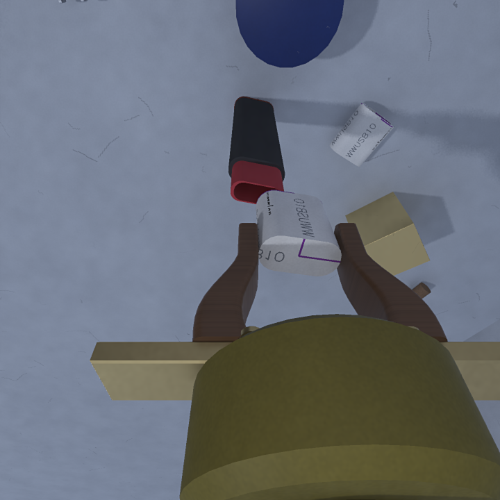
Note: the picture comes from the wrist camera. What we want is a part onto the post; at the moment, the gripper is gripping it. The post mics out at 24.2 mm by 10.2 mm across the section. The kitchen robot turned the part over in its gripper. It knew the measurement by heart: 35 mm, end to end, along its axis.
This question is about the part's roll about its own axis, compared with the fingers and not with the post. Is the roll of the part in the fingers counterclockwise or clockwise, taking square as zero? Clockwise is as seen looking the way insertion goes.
Clockwise
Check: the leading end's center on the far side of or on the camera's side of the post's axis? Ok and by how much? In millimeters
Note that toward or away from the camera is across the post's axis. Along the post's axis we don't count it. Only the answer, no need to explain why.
5.0 mm to the far side
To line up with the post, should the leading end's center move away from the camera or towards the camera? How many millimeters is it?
5.0 mm towards
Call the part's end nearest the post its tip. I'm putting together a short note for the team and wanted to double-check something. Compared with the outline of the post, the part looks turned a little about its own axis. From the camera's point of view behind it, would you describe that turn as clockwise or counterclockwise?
Counterclockwise
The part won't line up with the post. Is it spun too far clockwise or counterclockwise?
It's spun 2° too far counterclockwise.
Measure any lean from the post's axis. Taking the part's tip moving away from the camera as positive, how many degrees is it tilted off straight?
3°
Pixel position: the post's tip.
(257, 194)
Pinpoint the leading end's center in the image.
(289, 208)
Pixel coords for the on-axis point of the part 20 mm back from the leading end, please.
(295, 233)
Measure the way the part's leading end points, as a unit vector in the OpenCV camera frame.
[-0.01, -0.58, 0.81]
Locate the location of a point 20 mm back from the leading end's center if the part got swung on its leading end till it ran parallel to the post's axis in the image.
(294, 236)
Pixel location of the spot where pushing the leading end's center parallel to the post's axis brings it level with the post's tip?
(288, 200)
